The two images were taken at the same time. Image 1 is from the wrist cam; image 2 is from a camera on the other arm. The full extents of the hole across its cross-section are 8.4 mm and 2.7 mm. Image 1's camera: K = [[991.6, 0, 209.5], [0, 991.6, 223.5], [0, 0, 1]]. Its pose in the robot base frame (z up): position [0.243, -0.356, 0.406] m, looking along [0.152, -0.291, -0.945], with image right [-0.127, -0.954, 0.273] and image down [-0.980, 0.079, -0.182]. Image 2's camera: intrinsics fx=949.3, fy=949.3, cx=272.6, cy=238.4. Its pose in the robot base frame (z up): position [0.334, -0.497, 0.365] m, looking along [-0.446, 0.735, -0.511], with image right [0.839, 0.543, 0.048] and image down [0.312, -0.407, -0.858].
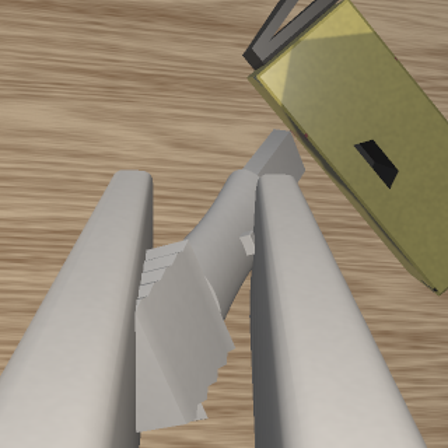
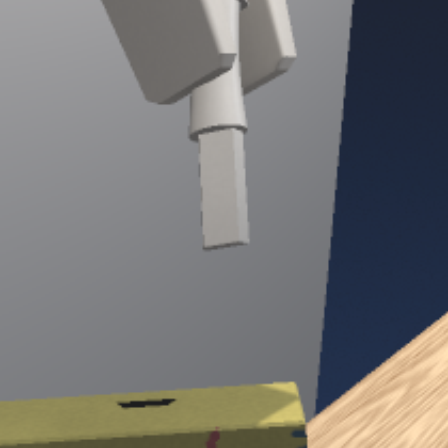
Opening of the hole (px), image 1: [378, 161]
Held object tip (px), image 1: [291, 152]
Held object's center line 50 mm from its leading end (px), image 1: [140, 367]
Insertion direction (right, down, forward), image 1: [-0.04, -0.13, 0.99]
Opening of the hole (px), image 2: [146, 403]
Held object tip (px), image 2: [223, 245]
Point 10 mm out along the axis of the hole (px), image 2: [140, 331]
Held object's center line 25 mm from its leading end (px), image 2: [215, 87]
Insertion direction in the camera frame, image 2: [0.05, 0.99, 0.15]
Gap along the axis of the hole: 19 mm
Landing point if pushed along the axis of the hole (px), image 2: [231, 377]
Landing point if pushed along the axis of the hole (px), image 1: [275, 143]
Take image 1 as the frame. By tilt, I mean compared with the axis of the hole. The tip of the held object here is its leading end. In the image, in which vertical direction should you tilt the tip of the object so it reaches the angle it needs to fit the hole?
Down
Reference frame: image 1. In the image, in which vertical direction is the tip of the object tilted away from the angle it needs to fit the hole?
Up
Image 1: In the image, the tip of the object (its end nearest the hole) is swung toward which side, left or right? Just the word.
right
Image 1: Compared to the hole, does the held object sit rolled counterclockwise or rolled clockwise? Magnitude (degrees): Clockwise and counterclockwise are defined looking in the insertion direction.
Clockwise, 20°
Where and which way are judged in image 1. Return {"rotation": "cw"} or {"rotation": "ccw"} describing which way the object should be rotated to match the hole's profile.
{"rotation": "ccw"}
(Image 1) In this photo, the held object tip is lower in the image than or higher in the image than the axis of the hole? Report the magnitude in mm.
Higher, 3 mm
